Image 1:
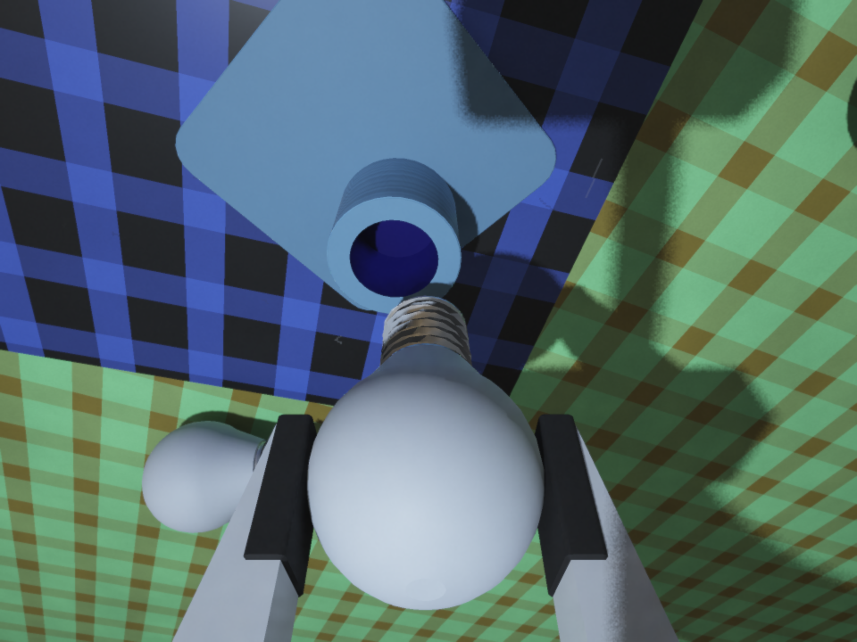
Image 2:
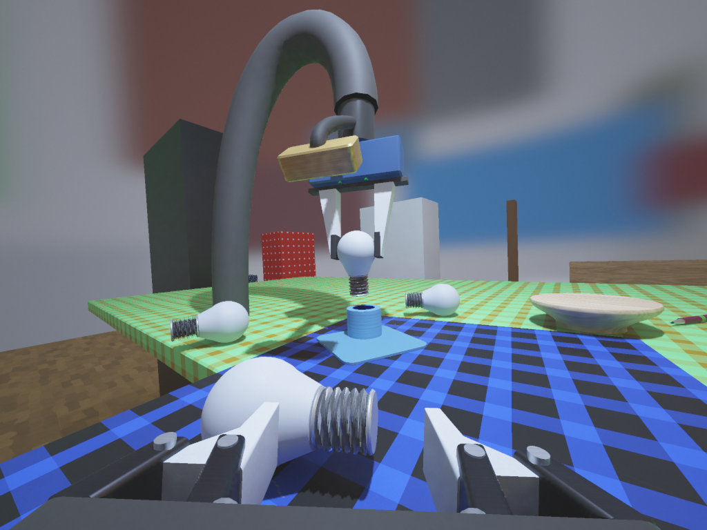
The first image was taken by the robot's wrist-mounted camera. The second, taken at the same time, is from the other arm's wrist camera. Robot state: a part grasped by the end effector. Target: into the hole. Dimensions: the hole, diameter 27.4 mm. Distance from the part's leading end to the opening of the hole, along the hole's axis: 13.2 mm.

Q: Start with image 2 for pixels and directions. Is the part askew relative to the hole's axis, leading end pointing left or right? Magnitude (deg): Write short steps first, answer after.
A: Leading end at (359, 294)
50 mm back along its center line: (357, 255)
If it were straight, that would be at (357, 255)
The difference has a component of 0.6 px left
At about 0.79 px/mm, that's 0.6 / 0.79 = 0.8 mm
Its back end leans asin(0.8 / 50) = 1° that way, so its leading end points right
Answer: Right, 1°
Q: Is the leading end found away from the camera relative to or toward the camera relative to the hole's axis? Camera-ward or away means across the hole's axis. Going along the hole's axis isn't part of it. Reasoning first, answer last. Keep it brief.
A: Image 2: leading end at (359, 294), hole at (363, 307)
Image 1: leading end at (425, 329), hole at (394, 260)
Let g be the gap along the axis, d the offset away from image 2's camera, and s the offset to the right in image 2
s ≈ -4.8 mm
In image 2 it looks 16.6 mm out along the axis: 0.98 g + 0.19 d = 16.6
In image 1 it looks 20.0 mm out along the axis: 0.5 g + 0.8 d + 0.33 s = 20.0
Solving: g = 13.3 mm, d = 18.7 mm
Answer: Away
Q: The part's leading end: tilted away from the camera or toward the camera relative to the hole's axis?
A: Away
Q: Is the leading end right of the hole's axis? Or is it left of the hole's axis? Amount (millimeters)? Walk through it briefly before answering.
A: Leading end at (359, 294), hole at (363, 307)
Gap along the axis ≈ 13.2 mm
Pushed straight in, it lands at (359, 304)
Its miss has a component of 3.8 px left
Scale that way ≈ 0.8 px/mm
Offset = 3.8 / 0.8 = 4.7 mm
Answer: Left, 4.7 mm
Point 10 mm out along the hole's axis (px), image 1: (392, 277)
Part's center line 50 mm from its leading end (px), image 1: (425, 454)
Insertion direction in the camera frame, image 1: [0.00, -0.60, 0.80]
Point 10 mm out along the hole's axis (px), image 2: (363, 299)
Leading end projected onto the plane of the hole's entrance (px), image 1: (425, 305)
